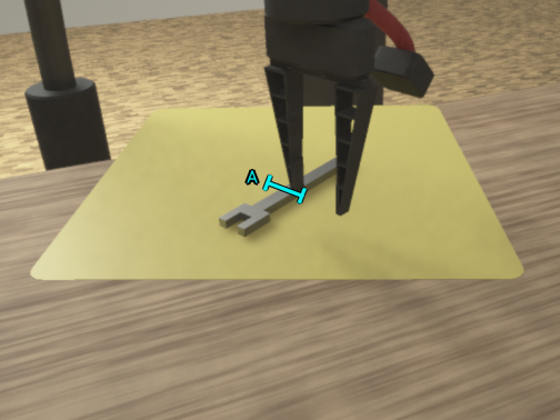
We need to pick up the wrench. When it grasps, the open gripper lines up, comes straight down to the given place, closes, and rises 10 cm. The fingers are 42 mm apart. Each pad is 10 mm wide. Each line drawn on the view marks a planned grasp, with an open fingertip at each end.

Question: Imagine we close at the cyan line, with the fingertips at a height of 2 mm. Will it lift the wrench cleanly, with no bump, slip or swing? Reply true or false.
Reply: true
